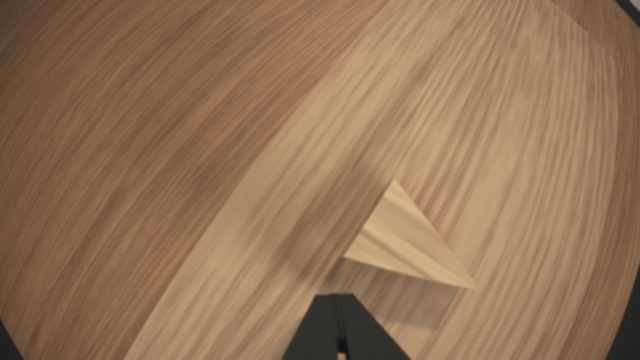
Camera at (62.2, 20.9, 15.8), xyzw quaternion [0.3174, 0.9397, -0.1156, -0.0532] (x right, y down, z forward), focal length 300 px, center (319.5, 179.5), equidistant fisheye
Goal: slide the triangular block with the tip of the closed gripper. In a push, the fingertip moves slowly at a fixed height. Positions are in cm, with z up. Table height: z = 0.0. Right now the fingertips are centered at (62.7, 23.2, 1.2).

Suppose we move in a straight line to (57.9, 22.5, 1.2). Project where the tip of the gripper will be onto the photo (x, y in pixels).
(400, 227)

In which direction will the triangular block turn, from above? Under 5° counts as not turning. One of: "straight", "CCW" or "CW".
CW
